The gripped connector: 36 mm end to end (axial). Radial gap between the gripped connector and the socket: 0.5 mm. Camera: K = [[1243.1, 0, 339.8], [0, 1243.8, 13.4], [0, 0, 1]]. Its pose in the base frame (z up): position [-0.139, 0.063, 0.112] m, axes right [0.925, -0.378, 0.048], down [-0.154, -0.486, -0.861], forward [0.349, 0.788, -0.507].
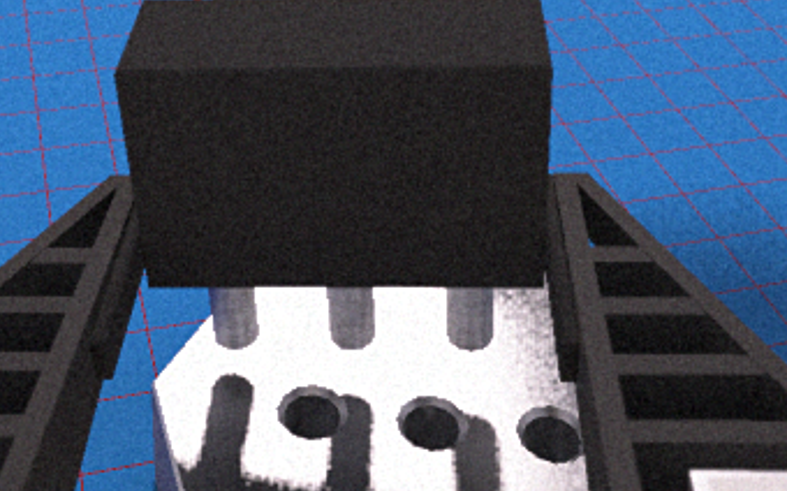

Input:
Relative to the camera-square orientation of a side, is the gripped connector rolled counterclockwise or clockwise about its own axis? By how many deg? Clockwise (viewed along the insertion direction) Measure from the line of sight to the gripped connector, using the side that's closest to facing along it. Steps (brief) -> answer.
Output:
Across its bottom, its midline runs from (216, 333) to (491, 334)
Square to the camera, that would run from (214, 342) to (490, 326)
So it's rolled about 5° clockwise
So: clockwise, 5°

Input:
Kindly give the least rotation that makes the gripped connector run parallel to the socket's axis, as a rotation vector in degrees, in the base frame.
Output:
[3, 5, 0]

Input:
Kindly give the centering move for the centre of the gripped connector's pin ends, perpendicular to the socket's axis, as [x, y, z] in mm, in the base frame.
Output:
[4.8, -9.7, 0.0]

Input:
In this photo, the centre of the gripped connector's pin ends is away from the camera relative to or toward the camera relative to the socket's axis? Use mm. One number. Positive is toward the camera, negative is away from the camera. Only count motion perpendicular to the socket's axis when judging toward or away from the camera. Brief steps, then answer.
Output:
Bottom at (352, 334), socket at (432, 422)
Gap along the axis ≈ 4.5 mm
Pushed straight in, it lands at (350, 365)
Its miss has a component of 47.2 px away from the camera
Scale that way ≈ 7.51 px/mm
Offset = 47.2 / 7.51 = 6.3 mm
So: -6.3

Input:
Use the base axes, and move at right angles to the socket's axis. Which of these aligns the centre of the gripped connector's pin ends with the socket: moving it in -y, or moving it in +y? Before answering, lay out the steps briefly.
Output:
Move right ≈ 8.8 mm, along [0.88, -0.48, 0.00]
Move away from the camera ≈ -6.3 mm, along [0.48, 0.88, 0.00]
y: 8.8 × -0.48 + -6.3 × 0.88 = -9.8 mm
So: -y

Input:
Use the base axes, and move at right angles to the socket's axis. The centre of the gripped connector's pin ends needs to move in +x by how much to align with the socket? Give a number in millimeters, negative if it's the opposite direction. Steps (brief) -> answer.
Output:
Move right ≈ 8.8 mm, along [0.88, -0.48, 0.00]
Move away from the camera ≈ -6.3 mm, along [0.48, 0.88, 0.00]
x: 8.8 × 0.88 + -6.3 × 0.48 = 4.7 mm
So: 4.7

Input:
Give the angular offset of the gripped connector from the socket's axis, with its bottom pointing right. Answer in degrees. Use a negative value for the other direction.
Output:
6
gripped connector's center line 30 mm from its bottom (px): (338, 88)
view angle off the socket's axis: 42°
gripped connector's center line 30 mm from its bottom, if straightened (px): (370, 91)
